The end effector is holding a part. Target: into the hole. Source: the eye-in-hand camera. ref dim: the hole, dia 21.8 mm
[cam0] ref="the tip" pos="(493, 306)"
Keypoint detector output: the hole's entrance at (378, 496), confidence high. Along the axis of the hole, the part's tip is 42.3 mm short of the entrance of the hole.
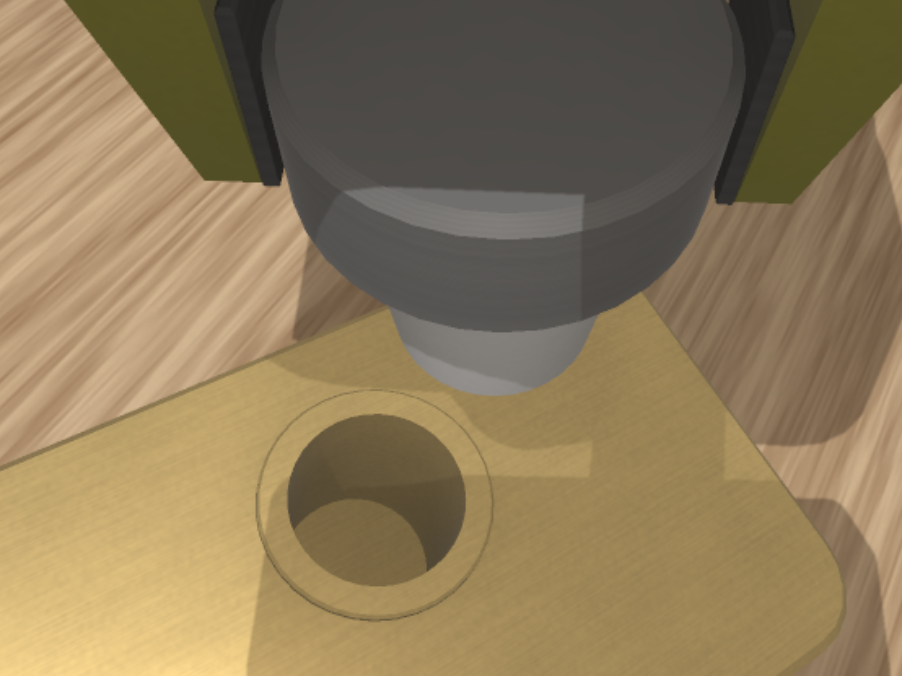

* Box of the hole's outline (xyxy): [287, 414, 465, 585]
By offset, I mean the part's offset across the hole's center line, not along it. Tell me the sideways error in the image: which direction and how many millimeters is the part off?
Right, 4 mm
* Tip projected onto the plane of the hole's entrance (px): (423, 476)
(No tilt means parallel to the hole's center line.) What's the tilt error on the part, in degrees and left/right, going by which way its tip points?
10.3° right
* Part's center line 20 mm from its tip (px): (499, 164)
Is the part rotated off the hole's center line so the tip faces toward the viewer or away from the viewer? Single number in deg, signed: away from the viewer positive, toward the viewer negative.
3.2
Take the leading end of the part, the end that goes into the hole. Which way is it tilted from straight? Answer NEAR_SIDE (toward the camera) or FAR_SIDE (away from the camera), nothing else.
FAR_SIDE
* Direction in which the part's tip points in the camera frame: [-0.02, 0.53, 0.85]
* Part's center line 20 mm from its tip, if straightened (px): (551, 168)
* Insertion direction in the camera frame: [-0.21, 0.52, 0.83]
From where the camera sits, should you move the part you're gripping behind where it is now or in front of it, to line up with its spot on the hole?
In front
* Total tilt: 10.8 deg
